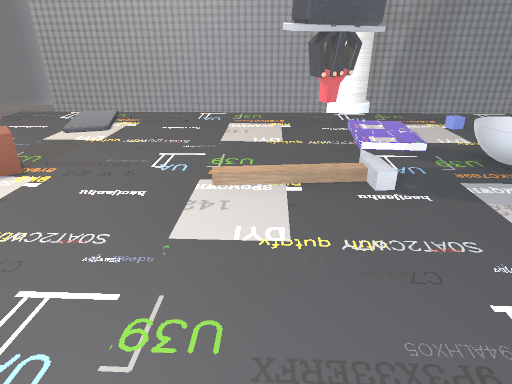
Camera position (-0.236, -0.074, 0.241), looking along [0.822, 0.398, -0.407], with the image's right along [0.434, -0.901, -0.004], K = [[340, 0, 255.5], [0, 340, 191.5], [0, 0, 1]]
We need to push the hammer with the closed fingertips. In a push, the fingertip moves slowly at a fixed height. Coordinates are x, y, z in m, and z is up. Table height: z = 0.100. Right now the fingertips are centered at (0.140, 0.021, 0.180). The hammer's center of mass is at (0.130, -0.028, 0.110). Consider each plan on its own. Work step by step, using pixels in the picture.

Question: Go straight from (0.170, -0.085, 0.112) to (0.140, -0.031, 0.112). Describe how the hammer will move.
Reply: Center of mass: (364, 170)
Path: (422, 164) to (368, 166)
Looking along the push, its line passes 0.007 m right of the center of mass.
Pushing on the right turns it counterclockwise.
Answer: It slides, and turns counterclockwise by about 10° (seen from above).

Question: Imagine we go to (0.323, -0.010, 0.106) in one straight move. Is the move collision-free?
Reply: Path of the gripper's tip: (327, 101) to (373, 132)
Height above the table: 0.080 m to 0.006 m
After 0.183 m, a finger hits the notebook at (373, 131).
Answer: No.

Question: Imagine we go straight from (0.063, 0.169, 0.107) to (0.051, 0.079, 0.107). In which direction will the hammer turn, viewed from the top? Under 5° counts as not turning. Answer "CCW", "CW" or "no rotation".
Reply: Center of mass: (364, 170)
Path: (180, 165) to (243, 181)
Looking along the push, its line passes 0.093 m right of the center of mass.
Pushing on the right turns it counterclockwise.
Answer: CCW
